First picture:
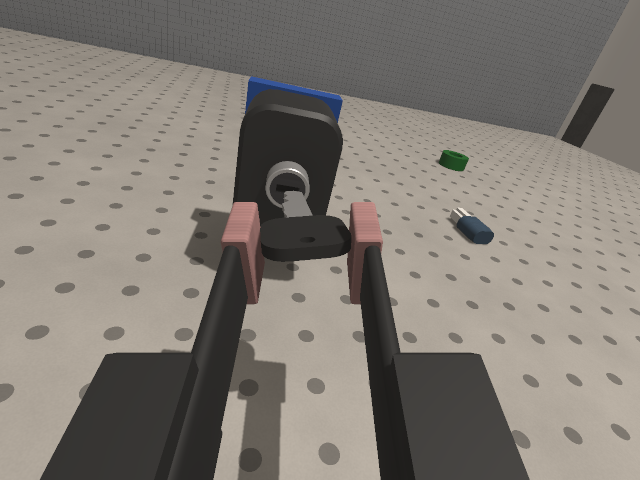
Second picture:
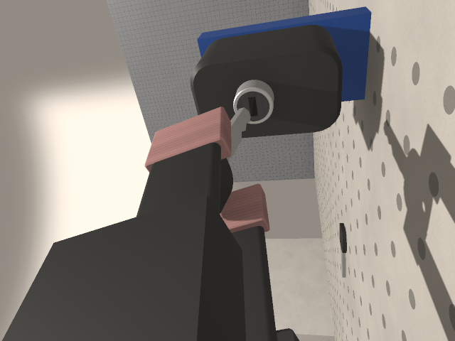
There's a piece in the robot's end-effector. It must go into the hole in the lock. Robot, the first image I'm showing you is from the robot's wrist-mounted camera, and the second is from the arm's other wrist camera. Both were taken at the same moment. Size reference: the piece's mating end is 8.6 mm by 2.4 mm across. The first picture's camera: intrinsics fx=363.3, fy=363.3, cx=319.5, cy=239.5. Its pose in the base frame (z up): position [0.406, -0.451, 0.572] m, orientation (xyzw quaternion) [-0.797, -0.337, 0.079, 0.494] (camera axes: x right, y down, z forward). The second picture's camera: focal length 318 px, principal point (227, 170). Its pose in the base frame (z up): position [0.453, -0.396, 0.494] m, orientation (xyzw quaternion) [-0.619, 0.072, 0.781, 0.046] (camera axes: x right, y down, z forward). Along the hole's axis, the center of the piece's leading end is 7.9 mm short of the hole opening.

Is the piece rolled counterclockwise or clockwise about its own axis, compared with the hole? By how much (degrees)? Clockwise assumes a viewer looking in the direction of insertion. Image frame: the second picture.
12.3° counterclockwise

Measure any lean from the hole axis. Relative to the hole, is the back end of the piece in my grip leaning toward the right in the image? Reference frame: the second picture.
No
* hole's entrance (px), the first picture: (287, 189)
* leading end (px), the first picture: (290, 194)
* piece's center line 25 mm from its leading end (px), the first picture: (296, 213)
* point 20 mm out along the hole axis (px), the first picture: (287, 212)
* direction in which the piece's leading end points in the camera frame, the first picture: [-0.16, -0.37, 0.91]
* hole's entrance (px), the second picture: (253, 106)
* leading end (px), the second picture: (247, 114)
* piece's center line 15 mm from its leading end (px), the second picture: (236, 130)
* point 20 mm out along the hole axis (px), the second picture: (248, 129)
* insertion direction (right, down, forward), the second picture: [0.15, -0.61, 0.78]
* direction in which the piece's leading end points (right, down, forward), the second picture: [0.33, -0.56, 0.76]
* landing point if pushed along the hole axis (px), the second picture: (248, 105)
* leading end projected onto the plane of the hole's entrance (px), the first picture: (289, 185)
